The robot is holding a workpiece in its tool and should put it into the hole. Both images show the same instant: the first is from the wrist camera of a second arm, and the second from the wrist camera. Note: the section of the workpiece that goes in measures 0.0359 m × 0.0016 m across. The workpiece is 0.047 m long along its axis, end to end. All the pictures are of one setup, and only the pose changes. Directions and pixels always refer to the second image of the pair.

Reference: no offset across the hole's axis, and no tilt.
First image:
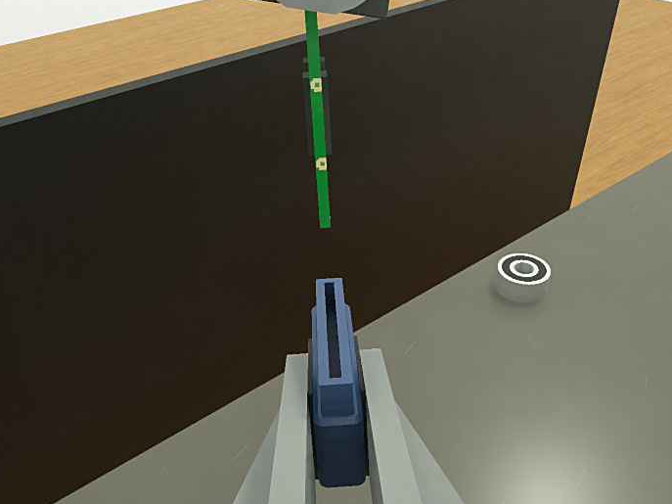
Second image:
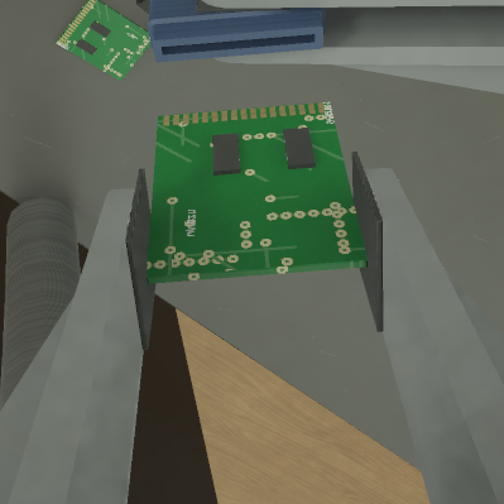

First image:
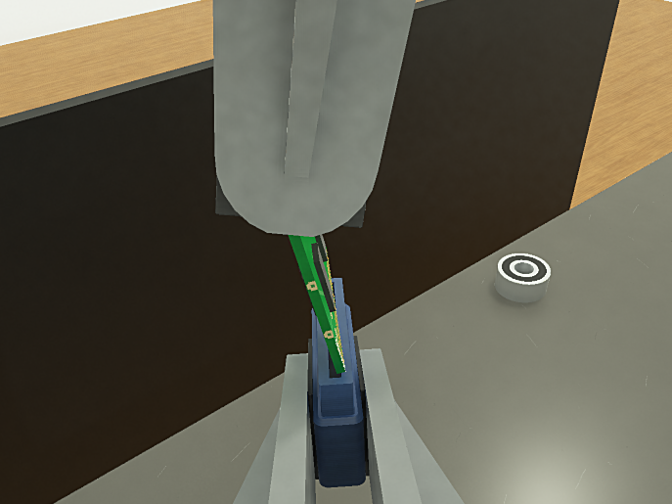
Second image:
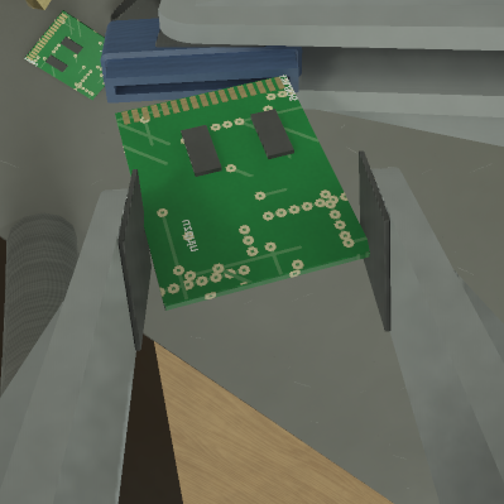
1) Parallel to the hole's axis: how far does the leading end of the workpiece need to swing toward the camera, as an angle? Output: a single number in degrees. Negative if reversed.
-10
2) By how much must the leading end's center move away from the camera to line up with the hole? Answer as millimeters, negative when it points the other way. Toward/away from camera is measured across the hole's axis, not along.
0.2
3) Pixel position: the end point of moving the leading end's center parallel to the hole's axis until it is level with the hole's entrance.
[201, 85]

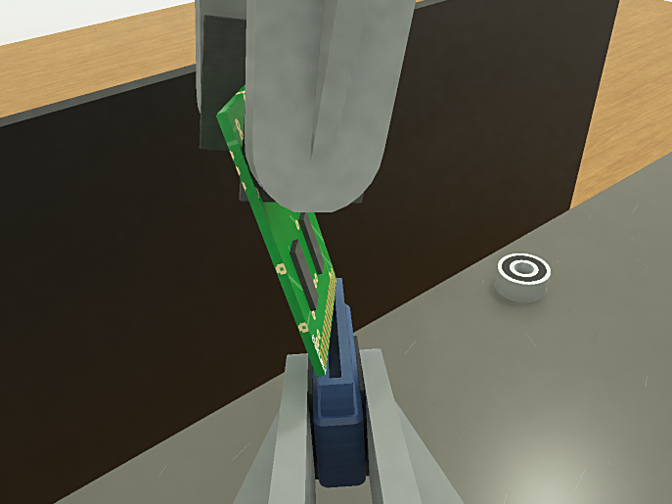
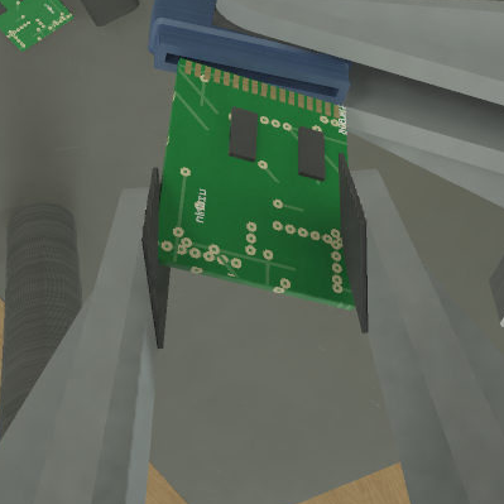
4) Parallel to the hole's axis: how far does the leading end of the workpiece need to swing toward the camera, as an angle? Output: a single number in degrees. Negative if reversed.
-12
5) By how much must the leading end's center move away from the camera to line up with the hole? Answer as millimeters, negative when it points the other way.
-1.4
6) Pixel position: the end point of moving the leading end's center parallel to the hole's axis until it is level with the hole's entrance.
[262, 80]
